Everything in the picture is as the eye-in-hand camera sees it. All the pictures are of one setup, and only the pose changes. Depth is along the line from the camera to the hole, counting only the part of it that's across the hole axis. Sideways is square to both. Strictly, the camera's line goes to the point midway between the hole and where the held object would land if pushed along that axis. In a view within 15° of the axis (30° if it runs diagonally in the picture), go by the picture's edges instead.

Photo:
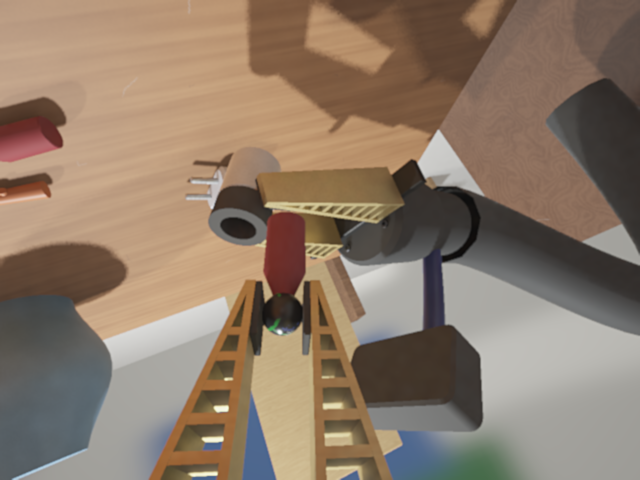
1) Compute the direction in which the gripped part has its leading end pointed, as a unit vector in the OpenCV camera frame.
[-0.03, -0.81, 0.59]

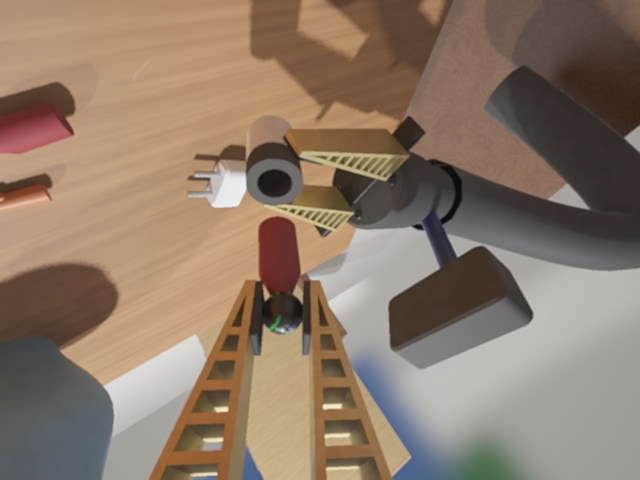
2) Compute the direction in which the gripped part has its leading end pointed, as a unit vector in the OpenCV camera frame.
[-0.14, -0.73, 0.67]

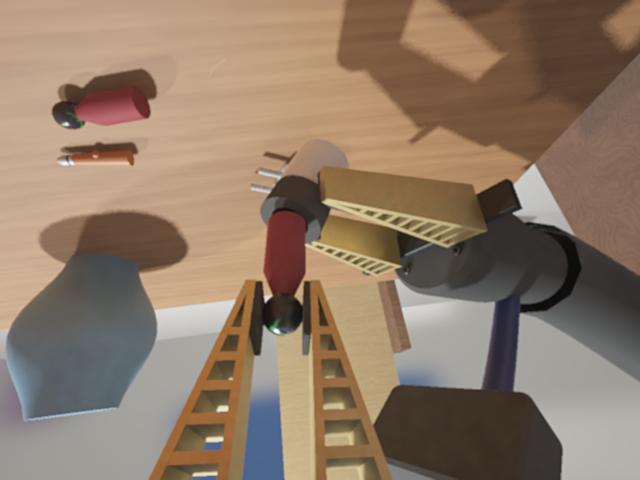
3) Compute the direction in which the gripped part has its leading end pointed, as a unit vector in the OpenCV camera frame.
[-0.03, -0.81, 0.59]

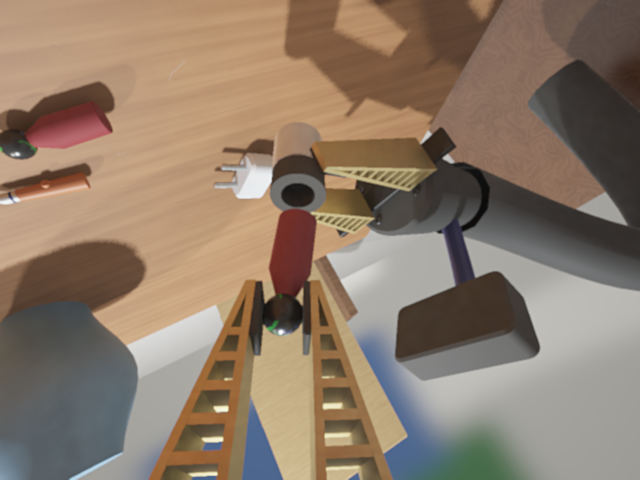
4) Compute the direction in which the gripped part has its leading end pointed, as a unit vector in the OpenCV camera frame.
[0.09, -0.85, 0.52]

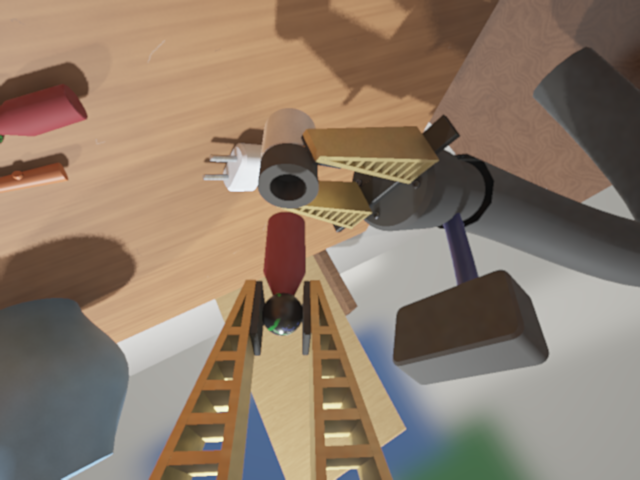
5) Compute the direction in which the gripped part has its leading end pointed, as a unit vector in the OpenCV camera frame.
[-0.03, -0.81, 0.59]

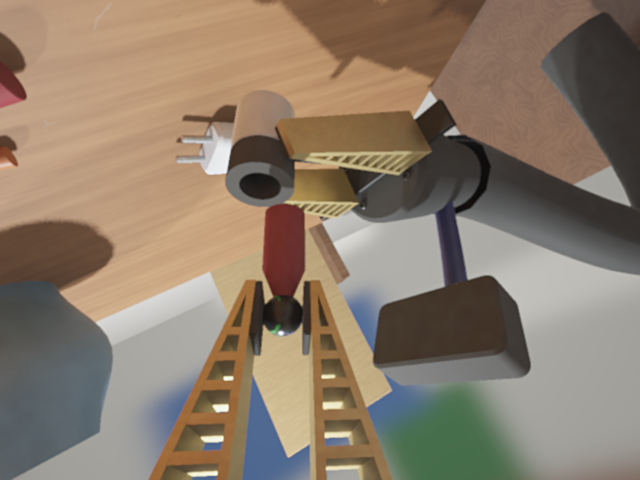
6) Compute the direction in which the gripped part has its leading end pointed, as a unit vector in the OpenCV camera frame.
[-0.03, -0.92, 0.40]
